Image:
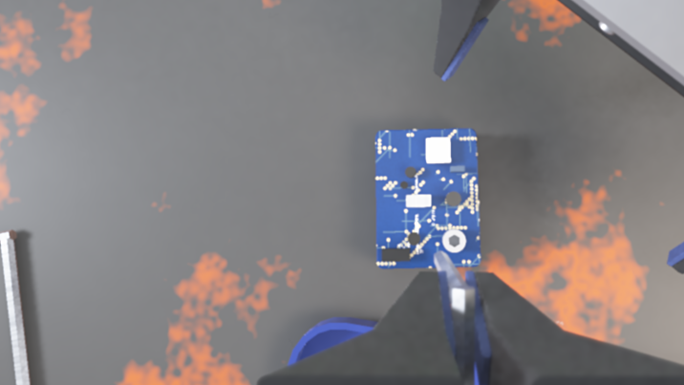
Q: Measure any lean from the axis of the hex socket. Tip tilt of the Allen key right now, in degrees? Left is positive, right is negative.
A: +2°
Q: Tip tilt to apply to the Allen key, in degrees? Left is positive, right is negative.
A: -2°
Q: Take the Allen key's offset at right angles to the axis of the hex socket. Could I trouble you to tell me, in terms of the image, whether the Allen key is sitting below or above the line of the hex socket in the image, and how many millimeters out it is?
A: Below, 3 mm
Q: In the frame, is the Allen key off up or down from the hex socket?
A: down
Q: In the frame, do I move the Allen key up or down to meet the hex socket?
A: up
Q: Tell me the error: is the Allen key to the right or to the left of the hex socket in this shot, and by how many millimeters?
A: To the left, 6 millimeters
